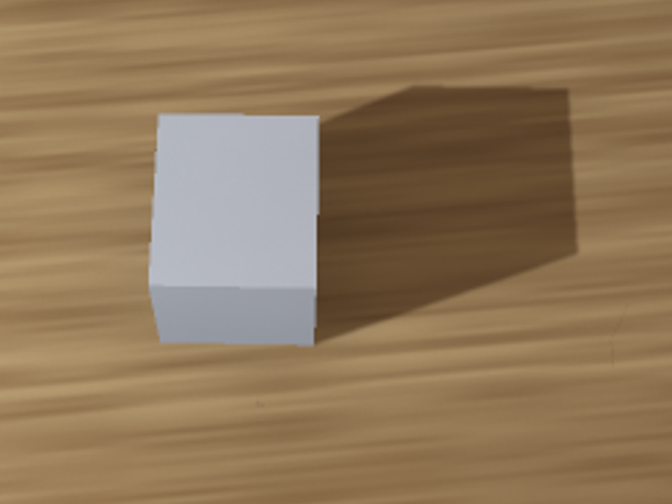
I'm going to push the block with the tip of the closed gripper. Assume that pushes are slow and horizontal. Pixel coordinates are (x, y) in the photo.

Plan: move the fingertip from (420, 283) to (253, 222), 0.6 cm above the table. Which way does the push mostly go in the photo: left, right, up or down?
left

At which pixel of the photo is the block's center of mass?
(237, 231)

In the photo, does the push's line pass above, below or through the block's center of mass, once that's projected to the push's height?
Above it

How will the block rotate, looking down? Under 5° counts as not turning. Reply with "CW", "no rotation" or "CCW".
CCW
